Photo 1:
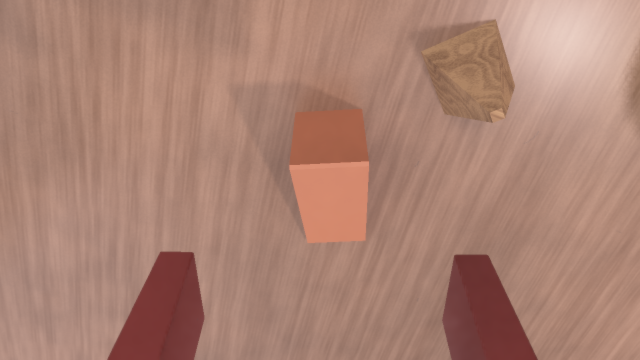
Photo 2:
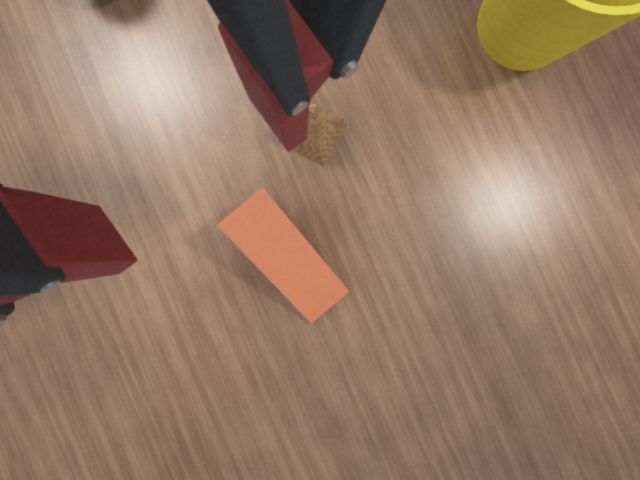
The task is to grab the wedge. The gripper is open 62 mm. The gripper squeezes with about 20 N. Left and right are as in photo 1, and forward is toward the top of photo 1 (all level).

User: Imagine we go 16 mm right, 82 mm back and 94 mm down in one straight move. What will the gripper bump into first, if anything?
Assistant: Nothing
